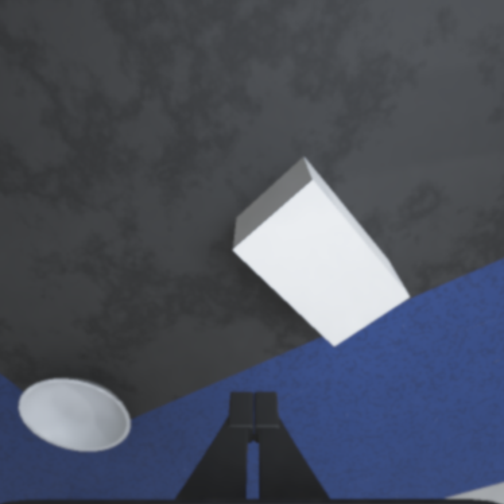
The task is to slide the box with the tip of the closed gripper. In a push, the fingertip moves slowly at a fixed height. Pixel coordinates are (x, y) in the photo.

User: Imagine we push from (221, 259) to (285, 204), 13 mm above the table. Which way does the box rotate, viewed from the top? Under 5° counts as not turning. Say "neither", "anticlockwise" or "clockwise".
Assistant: clockwise
